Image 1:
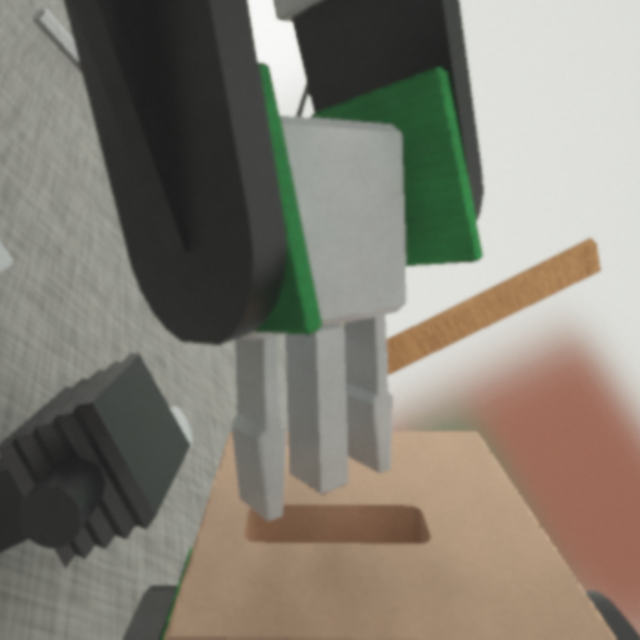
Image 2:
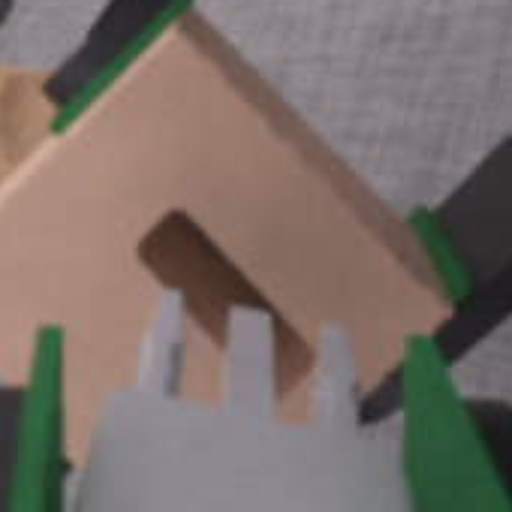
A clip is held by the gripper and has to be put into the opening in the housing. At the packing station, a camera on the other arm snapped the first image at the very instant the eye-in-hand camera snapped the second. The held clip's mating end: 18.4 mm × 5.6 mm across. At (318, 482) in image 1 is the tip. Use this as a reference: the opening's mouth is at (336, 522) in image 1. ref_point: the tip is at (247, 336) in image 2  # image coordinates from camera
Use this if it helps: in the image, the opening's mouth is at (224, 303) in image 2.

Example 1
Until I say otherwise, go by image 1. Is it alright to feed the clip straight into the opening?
No. Swing the clip's rear end 3 deg toward the viewer, pivoting on its tip. Roll it 38 deg clockwise, as seen from its rear end. Move the clip 2 mm to the right and 1 mm away from the viewer. Then guide it straight in.
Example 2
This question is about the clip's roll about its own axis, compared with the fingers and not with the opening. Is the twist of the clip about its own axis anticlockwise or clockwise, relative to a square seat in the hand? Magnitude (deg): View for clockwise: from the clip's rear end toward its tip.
clockwise, 7 deg
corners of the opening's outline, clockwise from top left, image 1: (249, 503), (420, 505), (433, 544), (242, 542)
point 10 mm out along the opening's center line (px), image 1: (335, 432)
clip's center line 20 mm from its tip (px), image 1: (313, 295)
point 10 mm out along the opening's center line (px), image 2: (222, 356)
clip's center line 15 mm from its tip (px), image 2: (245, 444)
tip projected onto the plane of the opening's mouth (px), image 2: (247, 310)
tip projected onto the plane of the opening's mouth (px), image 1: (318, 529)
